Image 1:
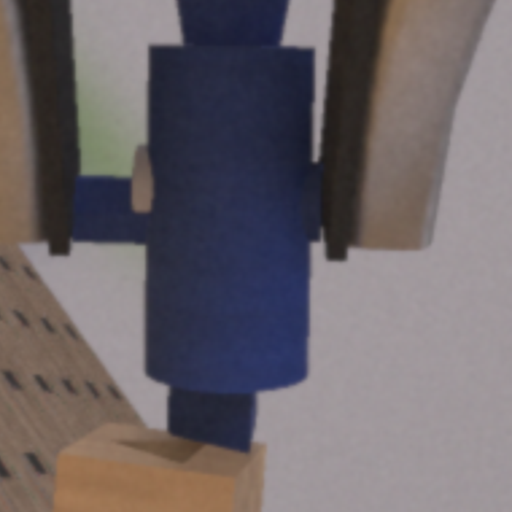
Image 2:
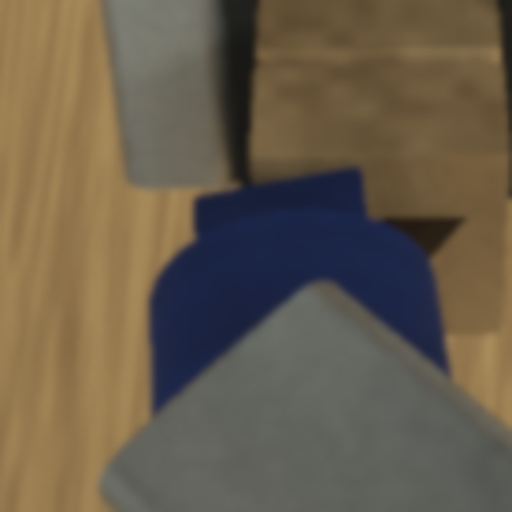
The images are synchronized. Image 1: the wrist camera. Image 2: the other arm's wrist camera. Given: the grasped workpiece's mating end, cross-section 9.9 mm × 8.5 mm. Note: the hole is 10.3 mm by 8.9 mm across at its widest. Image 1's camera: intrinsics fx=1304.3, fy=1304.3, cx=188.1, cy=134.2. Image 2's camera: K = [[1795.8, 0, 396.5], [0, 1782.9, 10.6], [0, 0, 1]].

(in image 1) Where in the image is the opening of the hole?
[166, 448]
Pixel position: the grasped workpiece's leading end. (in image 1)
[224, 438]
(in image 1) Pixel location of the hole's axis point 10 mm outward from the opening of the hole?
[174, 343]
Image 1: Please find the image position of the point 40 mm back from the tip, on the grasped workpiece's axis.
[232, 30]
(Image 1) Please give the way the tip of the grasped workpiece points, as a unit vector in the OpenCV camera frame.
[-0.02, 1.00, 0.07]
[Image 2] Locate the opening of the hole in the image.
[382, 250]
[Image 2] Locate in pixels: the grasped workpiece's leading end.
[285, 209]
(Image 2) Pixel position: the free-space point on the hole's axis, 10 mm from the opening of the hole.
[384, 386]
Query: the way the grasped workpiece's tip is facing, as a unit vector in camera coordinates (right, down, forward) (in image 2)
[-0.11, -0.69, 0.71]
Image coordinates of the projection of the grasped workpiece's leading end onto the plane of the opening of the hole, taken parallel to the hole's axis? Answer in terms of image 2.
[286, 204]
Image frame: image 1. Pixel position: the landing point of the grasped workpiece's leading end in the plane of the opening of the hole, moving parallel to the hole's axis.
[224, 442]
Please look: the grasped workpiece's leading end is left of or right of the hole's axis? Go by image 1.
right
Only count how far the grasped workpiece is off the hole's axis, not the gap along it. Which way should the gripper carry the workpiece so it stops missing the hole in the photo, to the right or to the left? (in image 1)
It should carry it to the left.
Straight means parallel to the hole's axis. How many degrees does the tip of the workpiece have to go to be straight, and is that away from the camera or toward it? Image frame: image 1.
5°, toward the camera
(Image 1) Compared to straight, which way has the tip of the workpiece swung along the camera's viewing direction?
Away from the camera
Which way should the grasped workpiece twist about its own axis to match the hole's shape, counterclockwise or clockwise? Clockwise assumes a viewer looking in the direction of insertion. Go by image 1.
clockwise
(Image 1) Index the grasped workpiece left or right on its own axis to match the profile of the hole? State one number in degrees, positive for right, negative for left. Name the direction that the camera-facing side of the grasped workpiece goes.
-8
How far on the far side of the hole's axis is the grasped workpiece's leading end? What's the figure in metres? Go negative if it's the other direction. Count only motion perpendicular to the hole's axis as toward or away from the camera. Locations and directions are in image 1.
0.0045
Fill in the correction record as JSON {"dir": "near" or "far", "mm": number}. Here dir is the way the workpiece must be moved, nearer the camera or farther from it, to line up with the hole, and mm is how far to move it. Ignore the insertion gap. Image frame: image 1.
{"dir": "near", "mm": 4.5}
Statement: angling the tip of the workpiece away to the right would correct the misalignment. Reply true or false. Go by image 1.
false
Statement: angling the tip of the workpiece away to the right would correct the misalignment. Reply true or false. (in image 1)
false
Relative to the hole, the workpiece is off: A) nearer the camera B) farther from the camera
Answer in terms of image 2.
A
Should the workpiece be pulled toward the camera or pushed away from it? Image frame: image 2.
pushed
